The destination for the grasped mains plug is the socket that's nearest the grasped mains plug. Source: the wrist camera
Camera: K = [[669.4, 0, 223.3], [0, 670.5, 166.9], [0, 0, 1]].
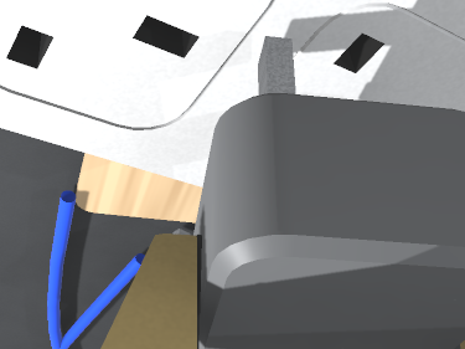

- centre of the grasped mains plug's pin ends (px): (317, 102)
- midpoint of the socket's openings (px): (358, 114)
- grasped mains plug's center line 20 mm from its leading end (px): (327, 206)
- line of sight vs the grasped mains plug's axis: 50°
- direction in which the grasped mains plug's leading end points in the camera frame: [0.01, -0.82, 0.57]
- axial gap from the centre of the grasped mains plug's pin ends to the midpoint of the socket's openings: 2.2 mm
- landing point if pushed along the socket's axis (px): (315, 92)
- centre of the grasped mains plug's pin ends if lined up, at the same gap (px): (361, 124)
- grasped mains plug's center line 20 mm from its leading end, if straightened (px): (342, 200)
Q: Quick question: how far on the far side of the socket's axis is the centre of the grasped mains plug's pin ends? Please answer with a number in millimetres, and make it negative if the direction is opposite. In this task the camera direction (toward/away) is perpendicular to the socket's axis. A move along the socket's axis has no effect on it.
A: -8.5
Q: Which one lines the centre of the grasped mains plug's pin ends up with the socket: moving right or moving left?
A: right
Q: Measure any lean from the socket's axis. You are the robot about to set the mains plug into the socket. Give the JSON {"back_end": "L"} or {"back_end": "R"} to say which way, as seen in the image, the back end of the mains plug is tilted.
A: {"back_end": "L"}
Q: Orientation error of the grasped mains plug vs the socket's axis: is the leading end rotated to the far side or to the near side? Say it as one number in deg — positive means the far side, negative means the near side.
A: -2
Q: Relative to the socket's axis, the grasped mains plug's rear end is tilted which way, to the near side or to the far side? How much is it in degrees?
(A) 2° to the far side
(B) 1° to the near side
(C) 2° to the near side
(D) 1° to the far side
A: A
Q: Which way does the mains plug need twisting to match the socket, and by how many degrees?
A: Clockwise, 24°
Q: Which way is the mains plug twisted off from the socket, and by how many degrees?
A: Counterclockwise, 24°
